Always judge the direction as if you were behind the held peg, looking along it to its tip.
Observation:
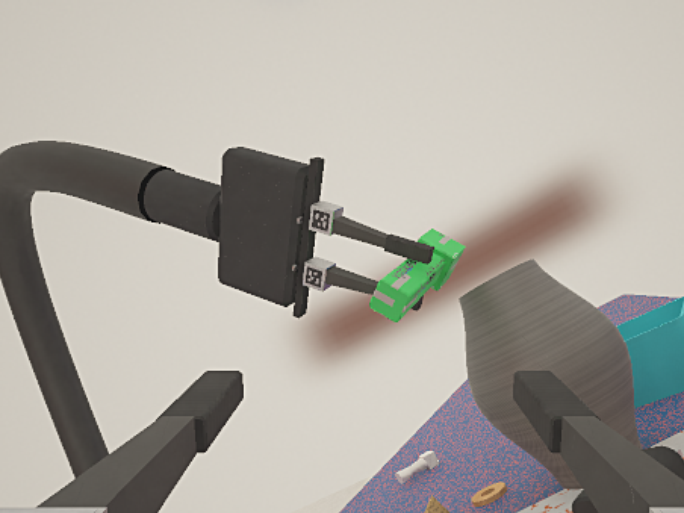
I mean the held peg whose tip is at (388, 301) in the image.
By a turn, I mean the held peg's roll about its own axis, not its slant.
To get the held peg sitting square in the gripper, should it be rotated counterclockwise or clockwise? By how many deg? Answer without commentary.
Clockwise, 13°
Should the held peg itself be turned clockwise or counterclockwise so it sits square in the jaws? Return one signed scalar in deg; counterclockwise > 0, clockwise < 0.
-13
